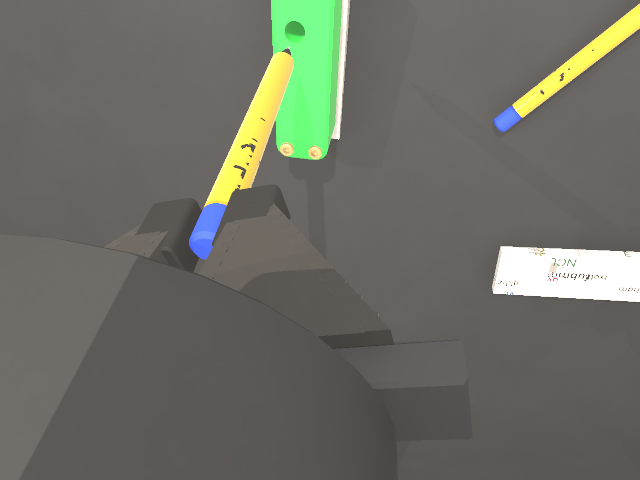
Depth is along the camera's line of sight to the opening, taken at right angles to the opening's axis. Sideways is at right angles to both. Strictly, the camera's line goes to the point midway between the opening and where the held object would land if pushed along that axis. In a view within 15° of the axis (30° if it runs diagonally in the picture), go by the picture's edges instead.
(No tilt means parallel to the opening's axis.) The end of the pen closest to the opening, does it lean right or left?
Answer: It leans left.
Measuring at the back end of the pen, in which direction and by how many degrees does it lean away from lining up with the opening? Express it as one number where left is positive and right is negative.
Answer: -3°
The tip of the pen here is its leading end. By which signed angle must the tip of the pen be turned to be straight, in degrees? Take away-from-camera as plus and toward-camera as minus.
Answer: -2°
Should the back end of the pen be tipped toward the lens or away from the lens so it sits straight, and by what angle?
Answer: Away from the lens, 2°
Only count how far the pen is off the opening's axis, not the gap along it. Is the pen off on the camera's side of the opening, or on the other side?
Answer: the camera's side
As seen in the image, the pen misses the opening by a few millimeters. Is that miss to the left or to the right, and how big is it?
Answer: To the right, 1.0 mm
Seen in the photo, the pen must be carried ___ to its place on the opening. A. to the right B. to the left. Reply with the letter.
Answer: B
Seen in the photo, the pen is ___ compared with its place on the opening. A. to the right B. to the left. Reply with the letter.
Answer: A
